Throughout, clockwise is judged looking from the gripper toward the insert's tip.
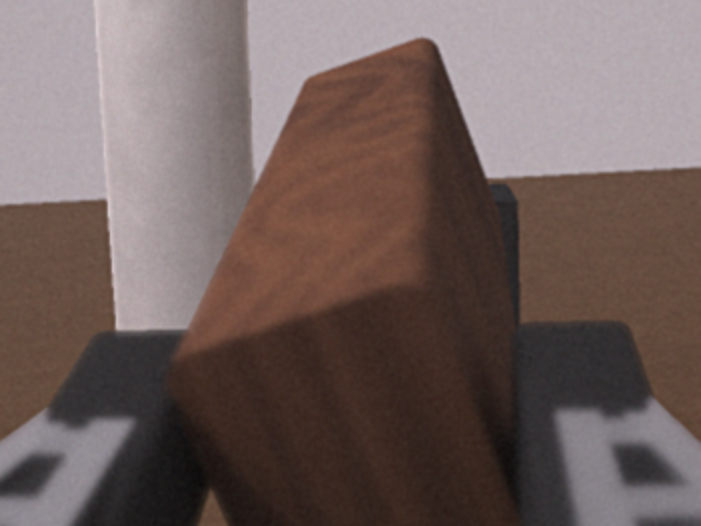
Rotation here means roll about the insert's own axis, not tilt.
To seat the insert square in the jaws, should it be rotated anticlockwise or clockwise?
clockwise

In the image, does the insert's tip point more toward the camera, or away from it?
away

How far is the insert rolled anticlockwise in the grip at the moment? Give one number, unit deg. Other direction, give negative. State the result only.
18
